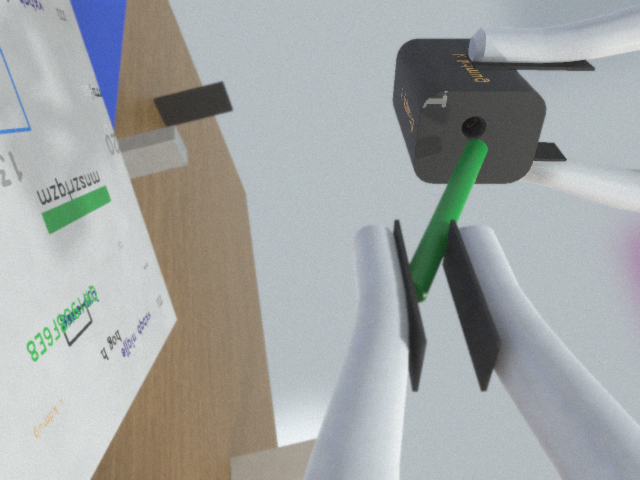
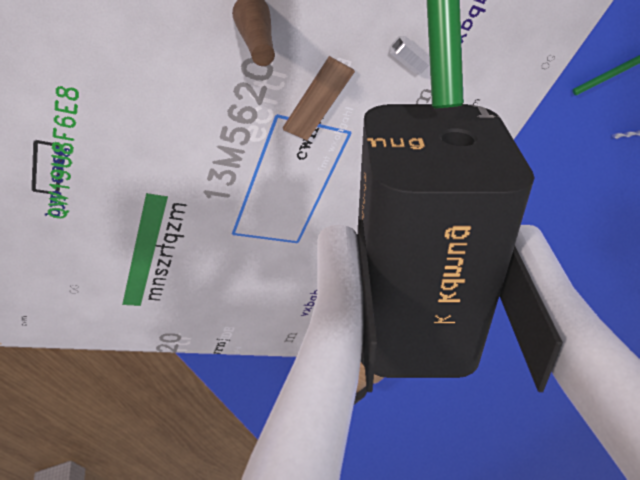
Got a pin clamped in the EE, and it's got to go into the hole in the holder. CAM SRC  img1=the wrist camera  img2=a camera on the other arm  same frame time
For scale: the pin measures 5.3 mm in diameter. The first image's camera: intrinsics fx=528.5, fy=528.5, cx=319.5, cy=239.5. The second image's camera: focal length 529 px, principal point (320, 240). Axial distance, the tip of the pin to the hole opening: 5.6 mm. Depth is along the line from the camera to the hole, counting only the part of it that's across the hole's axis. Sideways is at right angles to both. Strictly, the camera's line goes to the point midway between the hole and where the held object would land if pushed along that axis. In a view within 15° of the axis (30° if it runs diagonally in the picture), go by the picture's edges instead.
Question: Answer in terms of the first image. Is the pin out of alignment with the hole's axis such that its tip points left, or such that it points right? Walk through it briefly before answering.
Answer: Tip at (476, 147)
50 mm back along its center line: (416, 283)
If it were straight, that would be at (551, 279)
The difference has a component of 118.8 px left
At about 5.82 px/mm, that's 118.8 / 5.82 = 20.4 mm
Its rear end leans asin(20.4 / 50) = 24° that way, so its tip points right
Answer: right

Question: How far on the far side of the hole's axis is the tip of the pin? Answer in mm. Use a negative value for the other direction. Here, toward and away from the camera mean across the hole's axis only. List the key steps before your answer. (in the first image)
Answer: The first image: tip at (476, 147), hole at (473, 128)
The second image: tip at (447, 107), hole at (458, 137)
Let g be the gap along the axis, d the offset away from the first image's camera, and s the offset to the right in the first image
s ≈ -1.5 mm
In the first image it looks 4.6 mm out along the axis: 0.48 g + 0.88 d + 0.01 s = 4.6
In the second image it looks 4.7 mm out along the axis: 0.89 g - 0.35 d - 0.28 s = 4.7
Solving: g = 5.7 mm, d = 2.2 mm
Answer: 2.2
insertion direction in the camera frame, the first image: [-0.01, -0.59, 0.81]
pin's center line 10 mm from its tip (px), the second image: (445, 44)
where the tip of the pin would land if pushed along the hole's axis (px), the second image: (443, 137)
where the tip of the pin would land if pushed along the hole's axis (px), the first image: (471, 138)

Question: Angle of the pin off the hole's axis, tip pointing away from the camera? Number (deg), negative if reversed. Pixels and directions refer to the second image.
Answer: -23
